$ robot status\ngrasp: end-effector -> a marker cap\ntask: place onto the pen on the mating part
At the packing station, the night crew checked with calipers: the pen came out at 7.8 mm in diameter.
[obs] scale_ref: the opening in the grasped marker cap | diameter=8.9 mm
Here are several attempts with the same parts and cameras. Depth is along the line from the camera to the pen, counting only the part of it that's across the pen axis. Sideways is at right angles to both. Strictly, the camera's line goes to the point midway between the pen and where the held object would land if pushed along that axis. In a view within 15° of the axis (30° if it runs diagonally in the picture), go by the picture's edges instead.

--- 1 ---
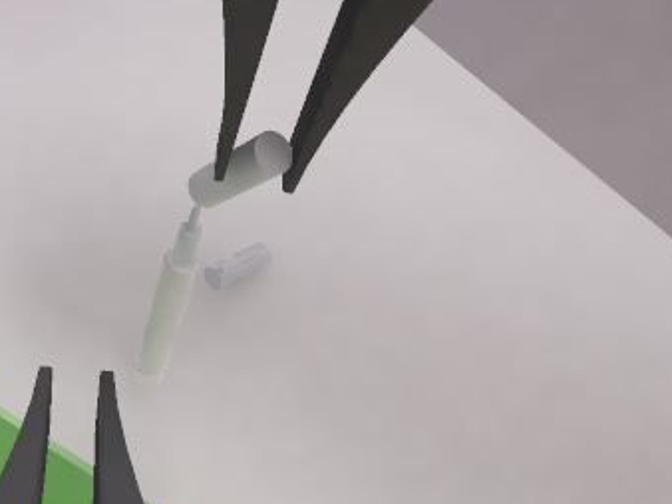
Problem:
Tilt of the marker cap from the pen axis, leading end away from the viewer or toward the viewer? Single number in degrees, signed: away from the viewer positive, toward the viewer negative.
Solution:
21.2
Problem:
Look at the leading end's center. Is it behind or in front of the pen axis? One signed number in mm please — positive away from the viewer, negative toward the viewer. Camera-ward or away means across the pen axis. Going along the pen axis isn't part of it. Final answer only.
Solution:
-4
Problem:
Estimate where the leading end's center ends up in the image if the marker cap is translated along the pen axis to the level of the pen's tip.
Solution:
(196, 215)
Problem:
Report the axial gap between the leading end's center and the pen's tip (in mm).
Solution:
11 mm

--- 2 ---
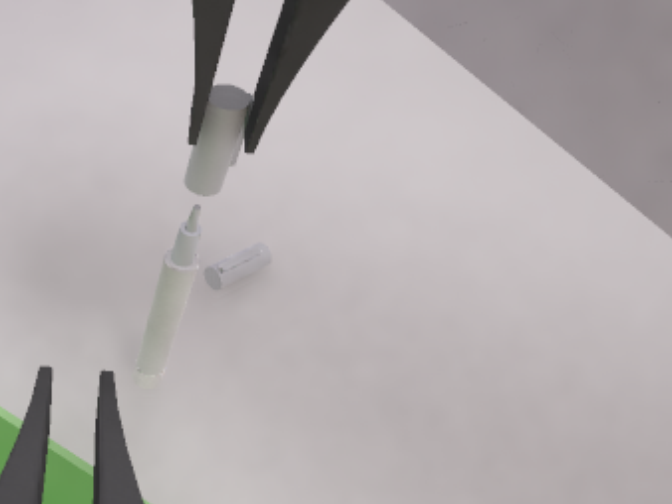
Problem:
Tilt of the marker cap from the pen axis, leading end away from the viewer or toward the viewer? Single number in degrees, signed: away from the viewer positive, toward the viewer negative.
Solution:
0.0
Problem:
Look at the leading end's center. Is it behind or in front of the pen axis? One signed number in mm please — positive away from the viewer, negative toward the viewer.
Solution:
2
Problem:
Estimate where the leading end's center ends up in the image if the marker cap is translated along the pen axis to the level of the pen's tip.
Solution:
(197, 201)
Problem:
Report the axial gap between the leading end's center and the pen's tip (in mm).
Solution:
7 mm

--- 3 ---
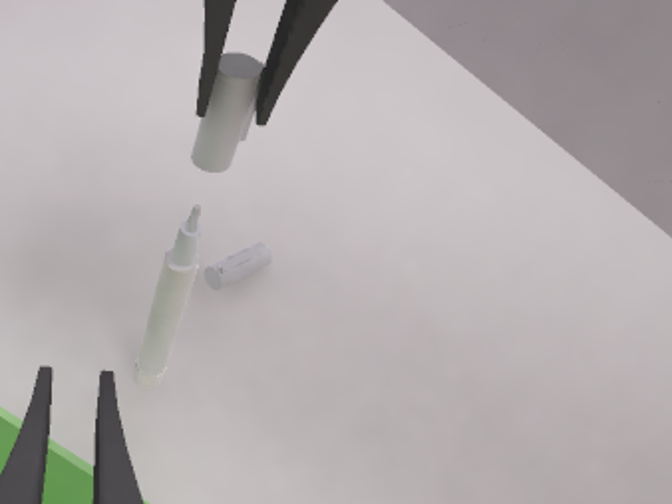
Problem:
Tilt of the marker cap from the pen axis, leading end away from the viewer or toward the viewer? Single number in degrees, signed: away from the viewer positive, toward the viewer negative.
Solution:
0.0
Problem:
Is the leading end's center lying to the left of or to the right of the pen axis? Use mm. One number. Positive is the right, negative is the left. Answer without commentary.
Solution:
0
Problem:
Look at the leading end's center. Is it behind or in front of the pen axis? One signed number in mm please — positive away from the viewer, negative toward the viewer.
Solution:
0
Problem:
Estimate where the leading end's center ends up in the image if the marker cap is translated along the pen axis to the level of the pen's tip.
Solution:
(197, 206)
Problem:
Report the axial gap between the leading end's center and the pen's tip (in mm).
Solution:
19 mm

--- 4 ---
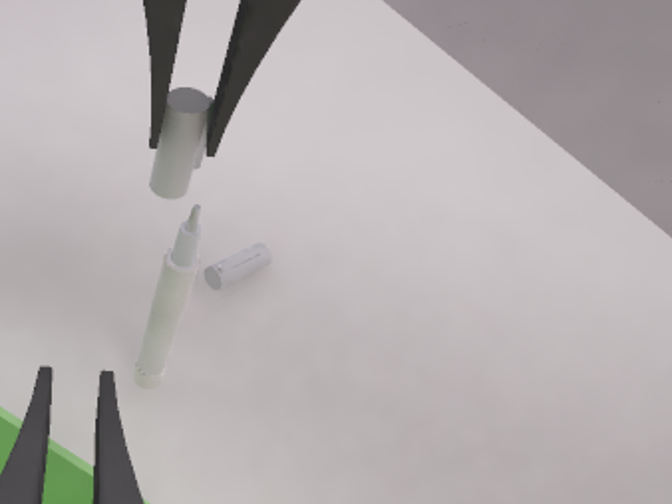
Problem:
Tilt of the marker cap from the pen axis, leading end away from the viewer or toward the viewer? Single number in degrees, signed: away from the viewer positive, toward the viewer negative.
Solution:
0.0
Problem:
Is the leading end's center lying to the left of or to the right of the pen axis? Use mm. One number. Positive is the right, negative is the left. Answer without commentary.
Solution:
-10
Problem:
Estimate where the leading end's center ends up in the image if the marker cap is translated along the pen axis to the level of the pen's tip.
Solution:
(164, 203)
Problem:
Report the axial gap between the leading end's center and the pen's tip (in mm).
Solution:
7 mm

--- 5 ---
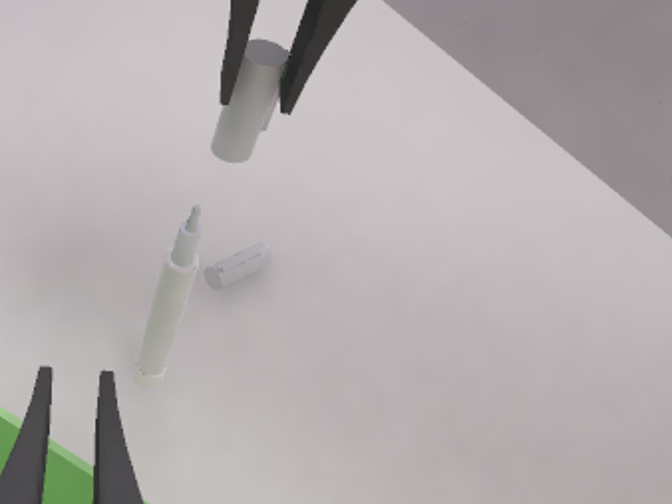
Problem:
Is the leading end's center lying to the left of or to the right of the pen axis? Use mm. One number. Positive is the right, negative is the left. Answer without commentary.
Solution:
4
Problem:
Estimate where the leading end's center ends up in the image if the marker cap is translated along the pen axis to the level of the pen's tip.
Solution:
(211, 209)
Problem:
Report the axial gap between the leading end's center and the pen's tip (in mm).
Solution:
23 mm

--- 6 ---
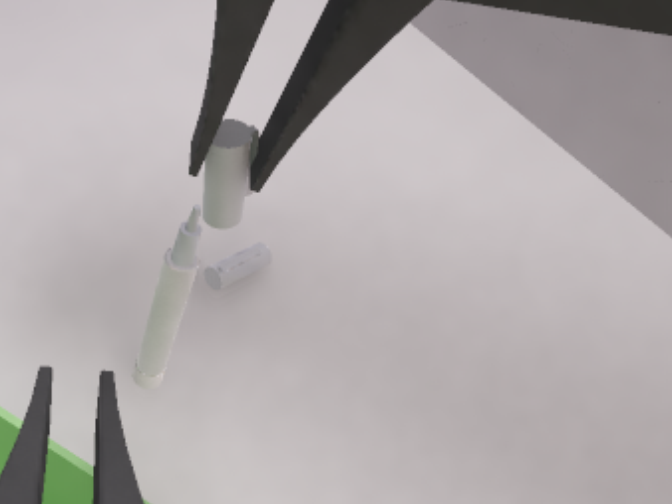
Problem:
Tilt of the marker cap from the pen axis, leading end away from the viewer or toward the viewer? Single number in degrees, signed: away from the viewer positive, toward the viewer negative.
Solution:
4.4
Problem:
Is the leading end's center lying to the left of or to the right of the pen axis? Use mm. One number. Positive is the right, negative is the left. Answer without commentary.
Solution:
8
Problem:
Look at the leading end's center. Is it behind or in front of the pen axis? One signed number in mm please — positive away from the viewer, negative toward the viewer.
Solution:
-5
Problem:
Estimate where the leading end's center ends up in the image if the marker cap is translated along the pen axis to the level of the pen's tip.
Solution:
(219, 224)
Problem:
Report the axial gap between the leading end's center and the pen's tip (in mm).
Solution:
4 mm

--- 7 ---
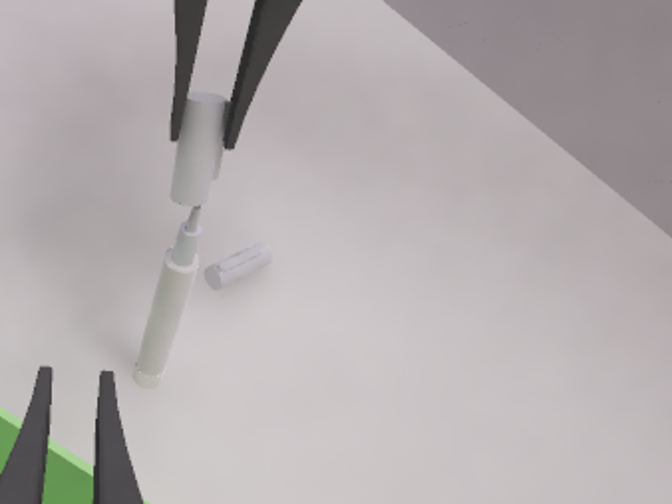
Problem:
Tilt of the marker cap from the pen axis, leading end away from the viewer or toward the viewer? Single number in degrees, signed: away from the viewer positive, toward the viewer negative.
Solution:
-20.5
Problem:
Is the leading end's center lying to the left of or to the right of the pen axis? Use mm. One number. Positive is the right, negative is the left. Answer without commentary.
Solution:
-3
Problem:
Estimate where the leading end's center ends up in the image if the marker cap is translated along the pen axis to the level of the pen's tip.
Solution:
(186, 205)
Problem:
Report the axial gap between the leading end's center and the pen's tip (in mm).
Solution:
3 mm

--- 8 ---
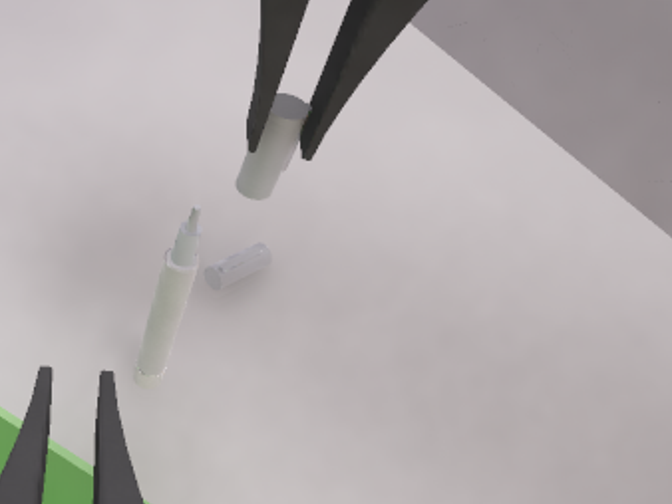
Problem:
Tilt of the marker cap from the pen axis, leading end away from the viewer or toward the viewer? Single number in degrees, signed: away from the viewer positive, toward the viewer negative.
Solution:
0.7
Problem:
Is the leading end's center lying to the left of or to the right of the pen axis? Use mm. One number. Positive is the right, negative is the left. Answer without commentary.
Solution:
14
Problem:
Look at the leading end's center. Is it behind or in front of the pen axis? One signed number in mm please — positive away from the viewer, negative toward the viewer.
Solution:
13
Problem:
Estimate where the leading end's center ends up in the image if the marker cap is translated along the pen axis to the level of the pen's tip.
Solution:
(251, 193)
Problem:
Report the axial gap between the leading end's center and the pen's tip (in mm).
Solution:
3 mm
